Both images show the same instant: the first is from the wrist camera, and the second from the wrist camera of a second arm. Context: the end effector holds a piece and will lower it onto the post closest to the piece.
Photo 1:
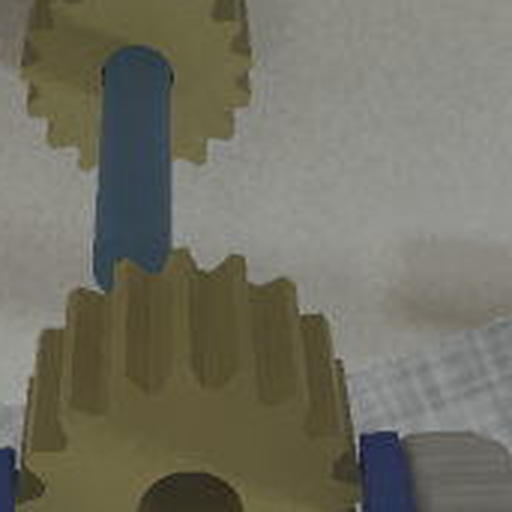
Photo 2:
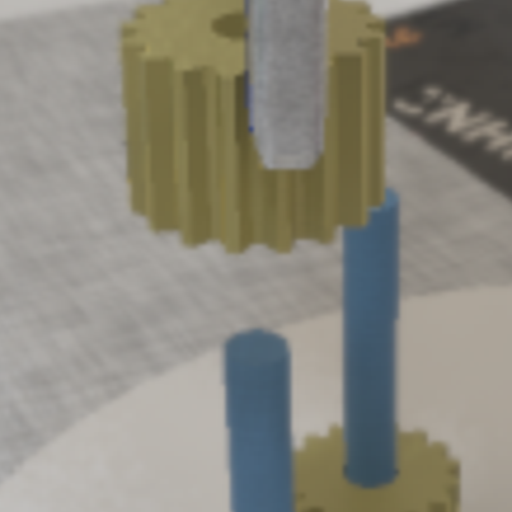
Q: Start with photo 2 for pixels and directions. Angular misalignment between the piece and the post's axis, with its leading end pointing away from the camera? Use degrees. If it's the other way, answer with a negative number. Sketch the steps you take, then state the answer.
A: If it were straight, the piece would be seen about 63° from end-on
It's seen about 63° from end-on
Its back end leans 63 - 63 = 0°
So: 0
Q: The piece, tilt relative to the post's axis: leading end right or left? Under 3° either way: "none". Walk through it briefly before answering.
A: Leading end at (256, 192)
10 mm back along its center line: (253, 75)
If it were straight, that would be at (253, 75)
The difference has a component of 0.0 px left
At about 13.15 px/mm, that's 0.0 / 13.15 = 0.0 mm
Its back end leans asin(0.0 / 10) = 0° that way
So: none
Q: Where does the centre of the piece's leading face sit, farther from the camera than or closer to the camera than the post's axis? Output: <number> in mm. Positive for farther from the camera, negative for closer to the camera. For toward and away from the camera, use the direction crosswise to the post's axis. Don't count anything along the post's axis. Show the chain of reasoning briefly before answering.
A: Photo 2: leading end at (256, 192), post at (256, 347)
Photo 1: leading end at (187, 387), post at (132, 267)
Let g be the gap along the axis, d the offset away from photo 2's camera, and s the offset to the right in photo 2
s ≈ 0.5 mm
In photo 2 it looks 12.1 mm out along the axis: 0.84 g + 0.53 d = 12.1
In photo 1 it looks 3.7 mm across the axis (right is positive): -1.0 d + 0.01 s = 3.7
Solving: g = 16.7 mm, d = -3.7 mm
So: -3.7
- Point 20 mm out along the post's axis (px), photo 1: (128, 420)
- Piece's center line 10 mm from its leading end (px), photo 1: (189, 476)
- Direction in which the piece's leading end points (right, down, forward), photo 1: [-0.05, -0.40, 0.91]
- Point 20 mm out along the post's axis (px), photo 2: (249, 134)
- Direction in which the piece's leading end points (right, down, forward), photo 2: [-0.01, 0.94, 0.33]
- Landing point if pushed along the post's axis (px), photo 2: (262, 370)
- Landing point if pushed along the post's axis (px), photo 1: (184, 263)
